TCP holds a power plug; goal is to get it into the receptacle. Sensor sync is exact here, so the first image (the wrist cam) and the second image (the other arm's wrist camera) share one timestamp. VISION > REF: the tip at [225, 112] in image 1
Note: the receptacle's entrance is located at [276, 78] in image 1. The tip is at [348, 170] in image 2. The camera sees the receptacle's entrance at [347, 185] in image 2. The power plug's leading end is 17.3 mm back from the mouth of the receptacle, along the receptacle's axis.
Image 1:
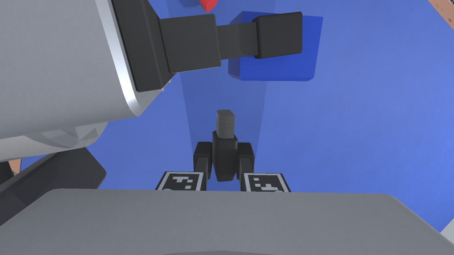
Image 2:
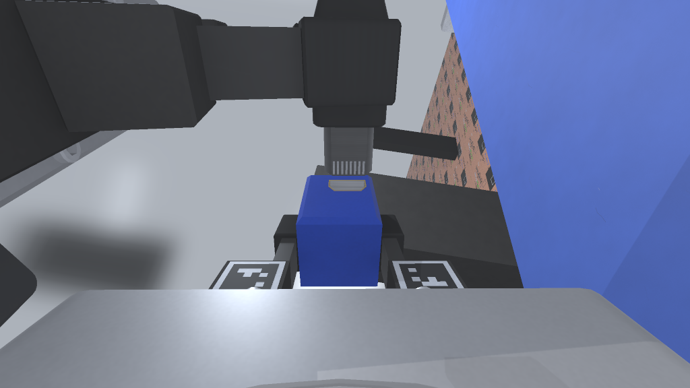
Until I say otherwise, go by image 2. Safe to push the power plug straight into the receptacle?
Not yet. Shift the power plug 27 mm further from the camera. Then slide it straight in.
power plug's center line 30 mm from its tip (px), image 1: [223, 163]
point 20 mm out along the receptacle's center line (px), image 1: [272, 115]
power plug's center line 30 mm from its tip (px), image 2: [350, 42]
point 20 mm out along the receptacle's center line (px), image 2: [348, 132]
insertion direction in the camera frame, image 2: [-0.01, 0.89, 0.46]
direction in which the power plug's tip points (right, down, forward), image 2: [-0.01, 0.89, 0.46]
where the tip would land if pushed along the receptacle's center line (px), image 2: [347, 225]
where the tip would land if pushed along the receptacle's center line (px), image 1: [225, 78]
